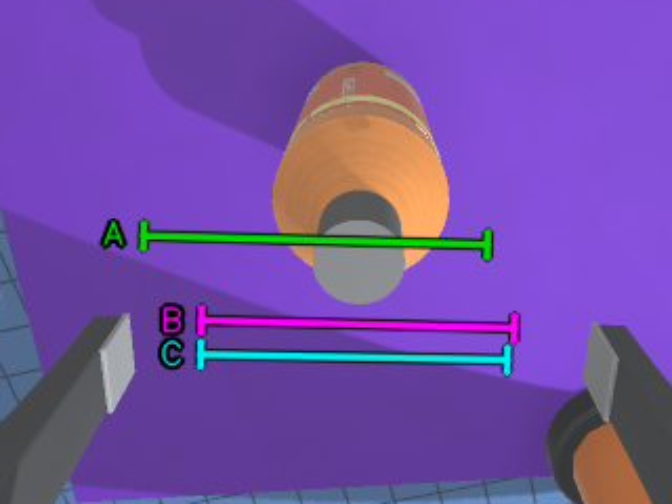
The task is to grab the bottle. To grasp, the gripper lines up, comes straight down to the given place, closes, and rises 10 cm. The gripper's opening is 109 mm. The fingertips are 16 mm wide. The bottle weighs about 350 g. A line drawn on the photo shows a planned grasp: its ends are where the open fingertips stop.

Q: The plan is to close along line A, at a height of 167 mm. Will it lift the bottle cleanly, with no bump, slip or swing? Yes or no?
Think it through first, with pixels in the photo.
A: Open fingertips: (143, 235) and (487, 244)
Way in: clear.
The fingers overlap it by 12 mm from their tips.
Width at the pads: 28 mm
Once gripped, the pads press on it head-on.
Weight: about 350 g
Center of mass: (361, 161), 2 mm horizontally from the middle of where it's gripped
The pads can hold that.
Answer: Yes
